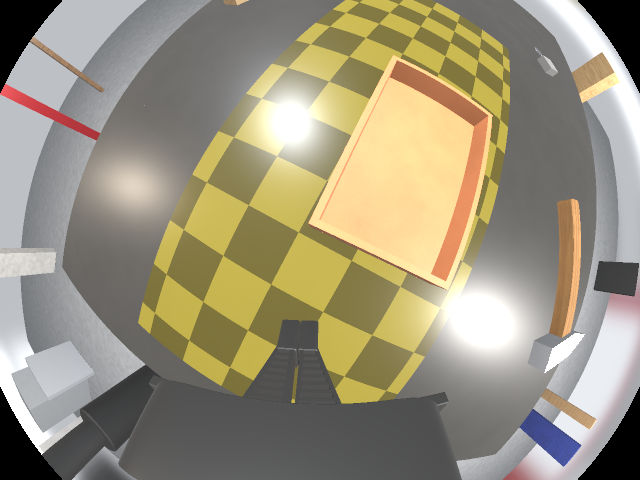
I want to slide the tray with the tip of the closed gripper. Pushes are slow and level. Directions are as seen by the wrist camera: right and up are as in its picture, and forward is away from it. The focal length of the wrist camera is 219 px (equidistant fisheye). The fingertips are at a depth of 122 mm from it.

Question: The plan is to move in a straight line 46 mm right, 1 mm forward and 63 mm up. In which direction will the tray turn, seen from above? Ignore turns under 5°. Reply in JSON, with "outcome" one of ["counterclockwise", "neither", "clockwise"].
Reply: {"outcome": "neither"}

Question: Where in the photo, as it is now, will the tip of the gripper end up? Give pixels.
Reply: [379, 222]

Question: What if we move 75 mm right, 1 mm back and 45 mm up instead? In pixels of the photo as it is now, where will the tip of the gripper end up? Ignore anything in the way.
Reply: [426, 254]

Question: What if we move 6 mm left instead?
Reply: [289, 329]

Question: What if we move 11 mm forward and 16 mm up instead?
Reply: [301, 299]
